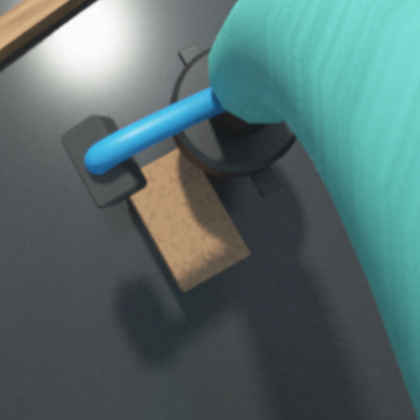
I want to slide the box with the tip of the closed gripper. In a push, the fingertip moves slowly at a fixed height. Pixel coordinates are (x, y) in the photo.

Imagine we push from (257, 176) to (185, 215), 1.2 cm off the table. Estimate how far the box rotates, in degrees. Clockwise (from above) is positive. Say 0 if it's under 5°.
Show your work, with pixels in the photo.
In the photo, it goes mostly left.
The center of mass is at (183, 218).
The push's line passes through the center of mass.
Pushing left, through the center of mass, slides it with almost no turn.
Answer: 0
